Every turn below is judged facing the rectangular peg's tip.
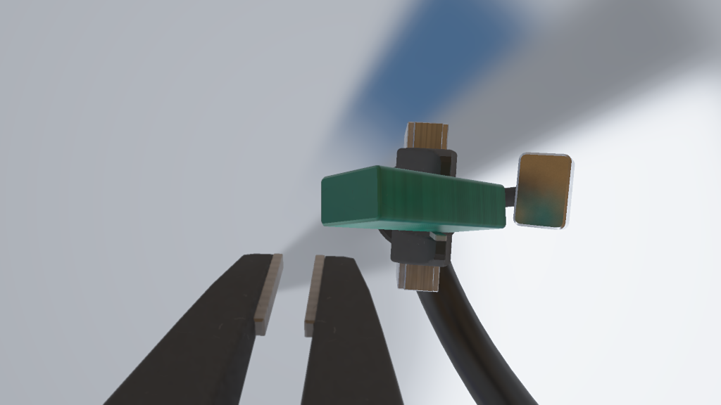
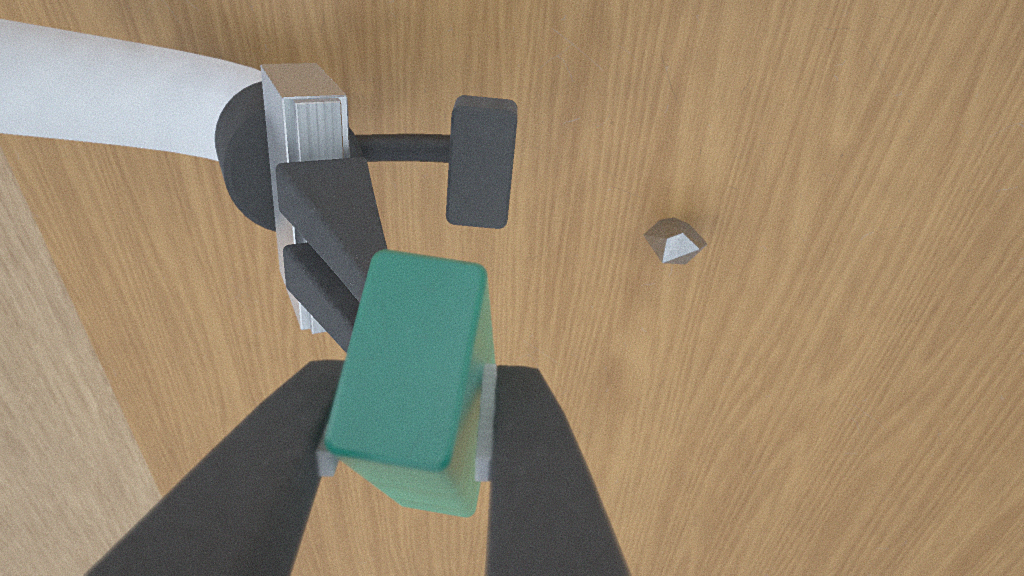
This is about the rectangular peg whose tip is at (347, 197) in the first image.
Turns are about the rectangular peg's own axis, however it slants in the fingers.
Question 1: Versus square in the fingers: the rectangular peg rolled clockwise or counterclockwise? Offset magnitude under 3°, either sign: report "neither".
counterclockwise
